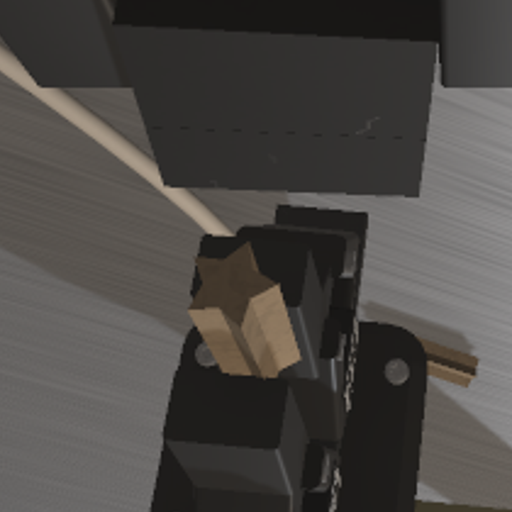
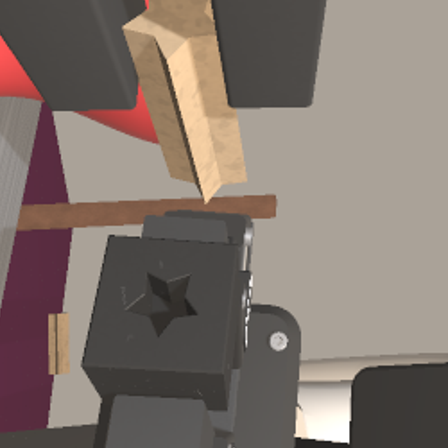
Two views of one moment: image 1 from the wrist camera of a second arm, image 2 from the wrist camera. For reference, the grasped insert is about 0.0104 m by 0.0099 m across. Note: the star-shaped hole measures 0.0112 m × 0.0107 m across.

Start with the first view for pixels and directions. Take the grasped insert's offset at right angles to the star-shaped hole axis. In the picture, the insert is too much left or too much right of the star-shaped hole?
Too much left
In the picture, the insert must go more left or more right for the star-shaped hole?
More right
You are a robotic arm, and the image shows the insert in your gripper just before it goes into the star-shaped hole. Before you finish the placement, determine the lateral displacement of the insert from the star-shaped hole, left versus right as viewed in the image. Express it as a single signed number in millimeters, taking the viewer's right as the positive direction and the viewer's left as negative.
-10.1 mm
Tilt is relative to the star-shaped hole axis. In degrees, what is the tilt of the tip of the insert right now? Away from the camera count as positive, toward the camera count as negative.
-3°
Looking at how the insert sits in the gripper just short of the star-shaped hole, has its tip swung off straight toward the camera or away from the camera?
Its tip has swung 3° toward the camera.
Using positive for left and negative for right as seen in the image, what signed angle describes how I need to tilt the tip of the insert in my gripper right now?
-3°
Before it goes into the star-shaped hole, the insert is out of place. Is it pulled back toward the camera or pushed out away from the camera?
Pulled back
